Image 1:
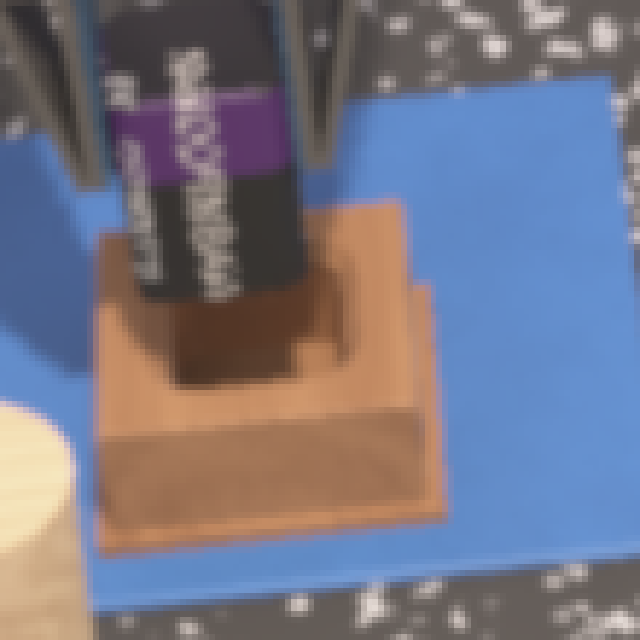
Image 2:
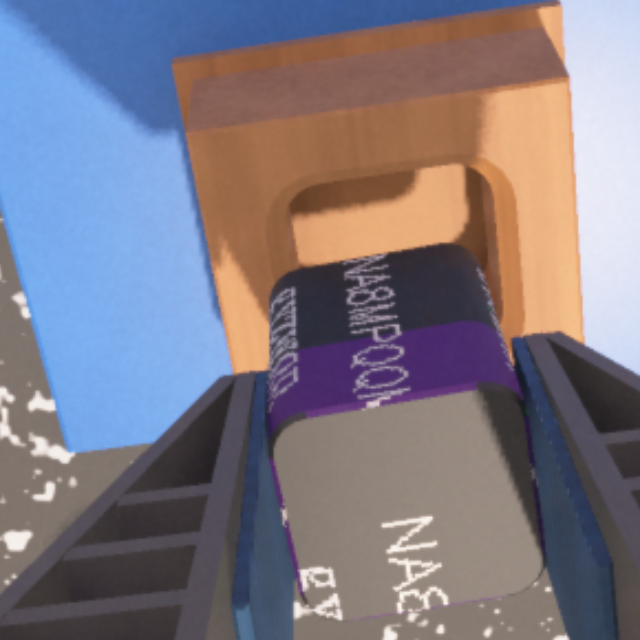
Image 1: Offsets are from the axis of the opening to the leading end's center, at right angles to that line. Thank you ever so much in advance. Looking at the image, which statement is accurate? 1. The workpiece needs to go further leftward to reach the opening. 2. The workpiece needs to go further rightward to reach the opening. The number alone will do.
2
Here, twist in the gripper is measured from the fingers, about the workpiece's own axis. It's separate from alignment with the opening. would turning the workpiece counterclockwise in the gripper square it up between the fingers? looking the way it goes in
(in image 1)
no
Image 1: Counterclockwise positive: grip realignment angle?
-2°
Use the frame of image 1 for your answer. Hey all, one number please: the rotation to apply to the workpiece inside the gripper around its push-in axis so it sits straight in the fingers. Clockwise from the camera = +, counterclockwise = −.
2°
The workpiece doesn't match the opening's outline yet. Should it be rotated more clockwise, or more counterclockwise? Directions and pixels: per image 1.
It should be rotated more clockwise.
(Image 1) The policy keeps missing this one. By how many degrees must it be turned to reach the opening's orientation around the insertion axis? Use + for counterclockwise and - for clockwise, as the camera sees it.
-2°
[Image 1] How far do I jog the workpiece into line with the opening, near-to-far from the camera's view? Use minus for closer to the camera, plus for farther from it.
+1.1 mm
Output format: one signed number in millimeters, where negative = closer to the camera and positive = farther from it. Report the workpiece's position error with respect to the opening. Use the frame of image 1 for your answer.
-1.1
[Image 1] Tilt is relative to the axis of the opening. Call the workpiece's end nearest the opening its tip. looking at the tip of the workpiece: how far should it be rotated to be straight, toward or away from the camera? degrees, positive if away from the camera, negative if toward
+3°
